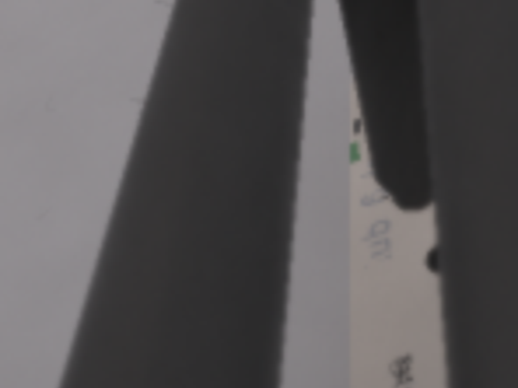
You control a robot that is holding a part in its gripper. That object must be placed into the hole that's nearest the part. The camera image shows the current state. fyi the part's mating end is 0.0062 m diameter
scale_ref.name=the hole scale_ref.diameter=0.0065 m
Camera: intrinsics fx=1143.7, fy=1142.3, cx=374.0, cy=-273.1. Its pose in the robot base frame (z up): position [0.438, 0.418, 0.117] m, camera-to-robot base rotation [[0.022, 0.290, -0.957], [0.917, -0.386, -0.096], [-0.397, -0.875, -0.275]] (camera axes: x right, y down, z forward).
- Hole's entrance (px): (447, 254)
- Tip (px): (414, 195)
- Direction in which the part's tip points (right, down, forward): [0.16, 0.93, 0.34]
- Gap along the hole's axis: 10 mm
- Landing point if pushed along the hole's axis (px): (443, 250)
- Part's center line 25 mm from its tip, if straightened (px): (338, 44)

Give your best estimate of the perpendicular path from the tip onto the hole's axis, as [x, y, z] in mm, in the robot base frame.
[1.0, 0.6, 0.0]

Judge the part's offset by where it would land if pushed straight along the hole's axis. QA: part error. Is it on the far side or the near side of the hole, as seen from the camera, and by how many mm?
Far side, 1 mm

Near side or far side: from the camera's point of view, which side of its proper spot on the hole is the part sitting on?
Far side

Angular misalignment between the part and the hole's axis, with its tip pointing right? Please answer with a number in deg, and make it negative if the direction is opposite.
-13

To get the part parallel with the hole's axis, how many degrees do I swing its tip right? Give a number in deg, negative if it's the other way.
+13

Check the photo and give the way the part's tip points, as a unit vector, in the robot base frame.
[-0.06, -0.25, -0.97]

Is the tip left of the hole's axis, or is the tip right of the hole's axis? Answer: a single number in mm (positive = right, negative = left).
0

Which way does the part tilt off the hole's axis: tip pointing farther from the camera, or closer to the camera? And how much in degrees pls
Farther, 7°

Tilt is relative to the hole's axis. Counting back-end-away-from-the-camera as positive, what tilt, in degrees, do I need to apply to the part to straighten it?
7 degrees
